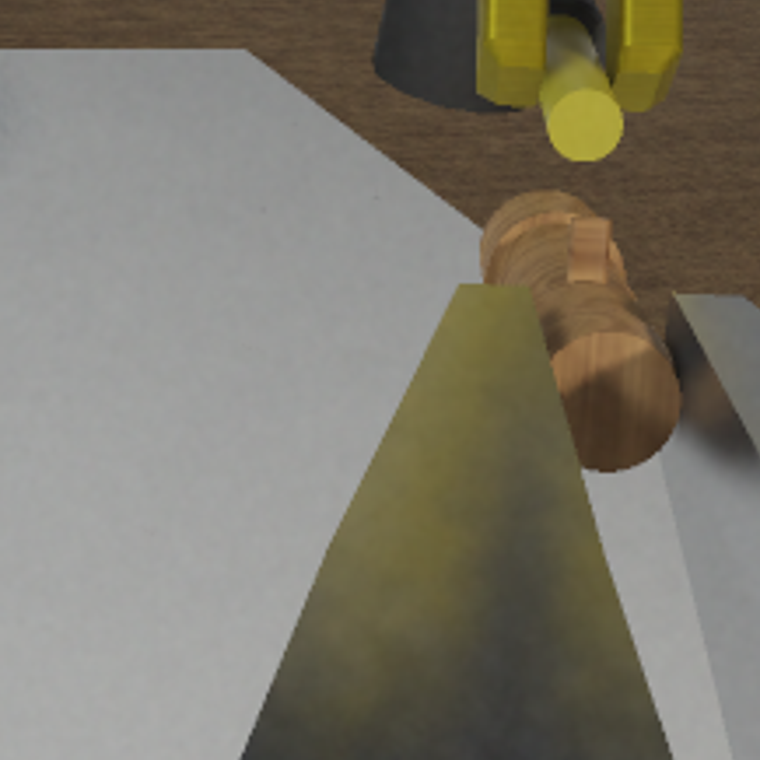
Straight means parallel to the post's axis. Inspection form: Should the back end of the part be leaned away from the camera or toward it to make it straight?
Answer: The back end should be leaned 8° away from the camera.
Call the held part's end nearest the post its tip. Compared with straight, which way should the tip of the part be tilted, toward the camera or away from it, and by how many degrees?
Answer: Toward the camera, 8°
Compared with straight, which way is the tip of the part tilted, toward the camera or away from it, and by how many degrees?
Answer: Away from the camera, 8°
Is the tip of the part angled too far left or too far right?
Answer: Too far left
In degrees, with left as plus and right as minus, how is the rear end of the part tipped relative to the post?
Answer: -2°
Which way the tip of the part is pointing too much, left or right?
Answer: It points too much to the left.
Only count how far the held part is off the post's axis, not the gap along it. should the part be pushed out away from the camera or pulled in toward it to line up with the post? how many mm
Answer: pulled in toward the camera, 5.3 mm
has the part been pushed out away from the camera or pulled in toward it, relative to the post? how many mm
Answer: pushed out away from the camera, 5.3 mm
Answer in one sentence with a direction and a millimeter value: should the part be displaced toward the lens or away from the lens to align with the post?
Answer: It should be displaced 5.3 mm toward the lens.
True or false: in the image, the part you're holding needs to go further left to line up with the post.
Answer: False
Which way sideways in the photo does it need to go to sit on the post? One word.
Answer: right
